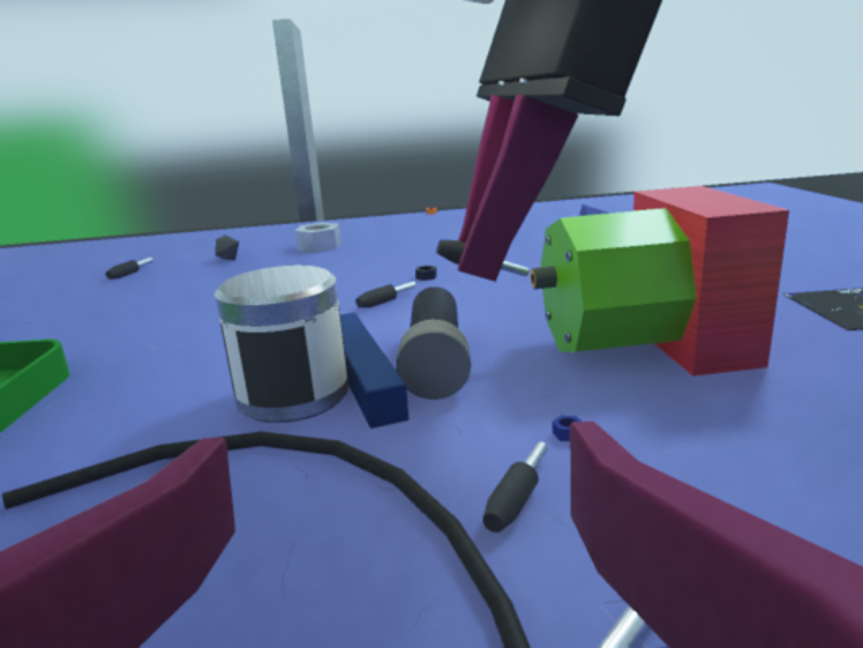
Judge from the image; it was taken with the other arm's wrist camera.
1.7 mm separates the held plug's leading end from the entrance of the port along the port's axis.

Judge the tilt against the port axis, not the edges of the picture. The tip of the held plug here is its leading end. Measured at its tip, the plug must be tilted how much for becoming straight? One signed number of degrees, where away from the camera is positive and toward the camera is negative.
-8°
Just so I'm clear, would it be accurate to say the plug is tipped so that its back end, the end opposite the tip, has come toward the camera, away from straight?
Yes
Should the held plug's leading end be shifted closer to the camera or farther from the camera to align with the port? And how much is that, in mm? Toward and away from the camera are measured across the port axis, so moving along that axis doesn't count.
Unclear from this view: somewhere between 9.0 mm closer and 2.0 mm farther. A closer look or another angle would help.
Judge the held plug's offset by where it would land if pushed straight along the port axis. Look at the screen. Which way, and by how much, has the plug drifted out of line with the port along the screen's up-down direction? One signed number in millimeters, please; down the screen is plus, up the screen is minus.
-2.8 mm
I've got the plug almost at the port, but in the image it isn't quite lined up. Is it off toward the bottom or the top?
top
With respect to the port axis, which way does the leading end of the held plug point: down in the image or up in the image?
down
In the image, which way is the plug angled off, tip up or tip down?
Tip down
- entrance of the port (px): (532, 278)
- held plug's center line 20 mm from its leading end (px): (486, 260)
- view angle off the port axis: 75 degrees
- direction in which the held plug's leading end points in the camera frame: [0.94, 0.25, 0.23]
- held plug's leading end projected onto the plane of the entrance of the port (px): (531, 272)
